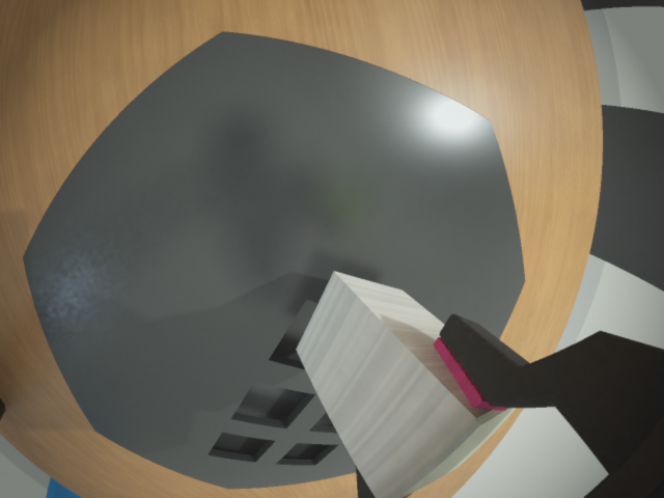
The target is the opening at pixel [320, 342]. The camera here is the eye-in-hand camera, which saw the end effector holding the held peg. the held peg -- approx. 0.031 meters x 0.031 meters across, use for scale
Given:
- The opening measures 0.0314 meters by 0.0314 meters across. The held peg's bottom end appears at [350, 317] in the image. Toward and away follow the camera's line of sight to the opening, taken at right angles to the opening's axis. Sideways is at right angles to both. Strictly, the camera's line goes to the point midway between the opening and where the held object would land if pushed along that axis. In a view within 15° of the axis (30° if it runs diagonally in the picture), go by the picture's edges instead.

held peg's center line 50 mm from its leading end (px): [442, 427]
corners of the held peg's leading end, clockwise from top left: [333, 273], [396, 290], [362, 350], [299, 345]
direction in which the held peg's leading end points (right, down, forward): [-0.39, -0.36, 0.85]

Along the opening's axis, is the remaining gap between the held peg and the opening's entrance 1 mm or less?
no
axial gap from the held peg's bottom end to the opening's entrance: 8 mm
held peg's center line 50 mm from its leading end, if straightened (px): [429, 432]
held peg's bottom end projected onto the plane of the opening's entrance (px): [342, 305]
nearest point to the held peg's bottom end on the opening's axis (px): [326, 356]

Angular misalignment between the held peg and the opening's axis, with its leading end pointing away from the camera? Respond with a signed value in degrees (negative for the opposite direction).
-4

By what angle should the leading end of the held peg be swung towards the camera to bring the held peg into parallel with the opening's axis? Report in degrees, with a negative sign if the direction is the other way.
-4

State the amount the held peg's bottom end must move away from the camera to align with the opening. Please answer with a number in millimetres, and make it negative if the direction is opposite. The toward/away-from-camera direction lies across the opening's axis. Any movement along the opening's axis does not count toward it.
12

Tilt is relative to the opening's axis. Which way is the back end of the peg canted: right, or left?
It's canted right.

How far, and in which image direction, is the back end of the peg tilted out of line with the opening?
4° to the right

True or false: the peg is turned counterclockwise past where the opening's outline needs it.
True

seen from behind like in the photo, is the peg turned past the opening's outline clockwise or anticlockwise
anticlockwise

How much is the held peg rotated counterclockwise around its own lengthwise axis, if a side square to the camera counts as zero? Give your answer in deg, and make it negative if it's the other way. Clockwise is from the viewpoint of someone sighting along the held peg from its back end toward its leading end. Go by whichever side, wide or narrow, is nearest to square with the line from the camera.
32
